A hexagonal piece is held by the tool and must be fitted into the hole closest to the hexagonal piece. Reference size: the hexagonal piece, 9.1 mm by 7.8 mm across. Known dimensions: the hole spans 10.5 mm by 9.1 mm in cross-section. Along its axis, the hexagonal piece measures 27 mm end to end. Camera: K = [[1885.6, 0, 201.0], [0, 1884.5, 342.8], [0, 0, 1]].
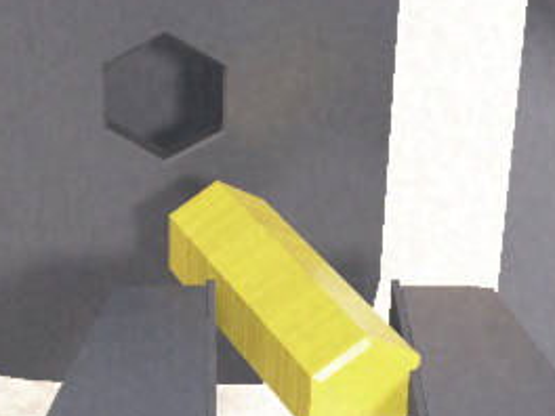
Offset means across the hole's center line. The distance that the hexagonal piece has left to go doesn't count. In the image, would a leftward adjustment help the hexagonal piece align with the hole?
Yes
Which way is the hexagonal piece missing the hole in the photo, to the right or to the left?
It's missing it to the right.
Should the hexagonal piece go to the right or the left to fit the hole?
It should go to the left.
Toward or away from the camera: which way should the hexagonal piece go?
Toward the camera
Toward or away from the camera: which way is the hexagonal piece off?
Away from the camera
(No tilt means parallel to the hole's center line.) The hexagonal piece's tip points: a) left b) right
a
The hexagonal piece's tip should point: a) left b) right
b
